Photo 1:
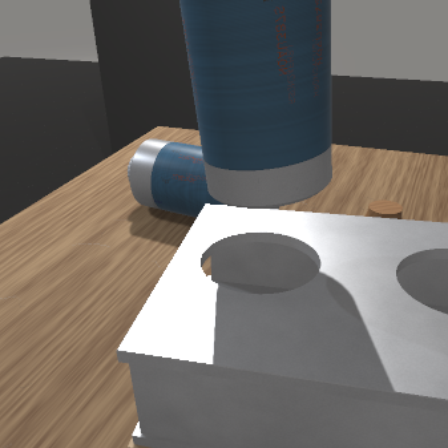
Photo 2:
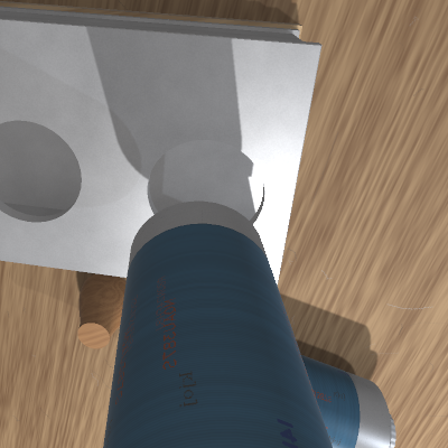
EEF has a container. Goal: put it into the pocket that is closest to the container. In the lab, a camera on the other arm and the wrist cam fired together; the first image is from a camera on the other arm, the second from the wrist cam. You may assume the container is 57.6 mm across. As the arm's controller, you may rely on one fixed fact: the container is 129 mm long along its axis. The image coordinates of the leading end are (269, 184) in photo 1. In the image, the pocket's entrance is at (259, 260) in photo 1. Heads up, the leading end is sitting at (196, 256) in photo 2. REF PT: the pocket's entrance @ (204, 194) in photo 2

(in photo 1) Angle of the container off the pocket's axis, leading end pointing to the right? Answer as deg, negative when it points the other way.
6
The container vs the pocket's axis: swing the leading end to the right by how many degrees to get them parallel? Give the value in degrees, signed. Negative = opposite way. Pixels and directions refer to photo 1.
-6
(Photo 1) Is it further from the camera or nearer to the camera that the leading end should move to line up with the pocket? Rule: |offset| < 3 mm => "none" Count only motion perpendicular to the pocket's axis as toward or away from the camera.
Nearer
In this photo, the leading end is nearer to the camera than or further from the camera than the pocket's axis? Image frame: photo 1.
Further
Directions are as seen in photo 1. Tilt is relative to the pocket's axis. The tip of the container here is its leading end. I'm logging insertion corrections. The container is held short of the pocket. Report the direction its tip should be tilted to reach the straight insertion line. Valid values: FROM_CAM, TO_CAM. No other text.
FROM_CAM
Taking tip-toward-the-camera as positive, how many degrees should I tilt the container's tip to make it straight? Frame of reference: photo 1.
-2 degrees
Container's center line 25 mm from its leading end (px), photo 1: (264, 130)
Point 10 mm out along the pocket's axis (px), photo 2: (204, 204)
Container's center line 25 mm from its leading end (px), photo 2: (200, 300)
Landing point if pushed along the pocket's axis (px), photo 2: (199, 213)
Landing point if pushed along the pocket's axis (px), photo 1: (266, 249)
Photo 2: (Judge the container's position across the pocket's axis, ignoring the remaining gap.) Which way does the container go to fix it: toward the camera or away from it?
Toward the camera, 11.2 mm.
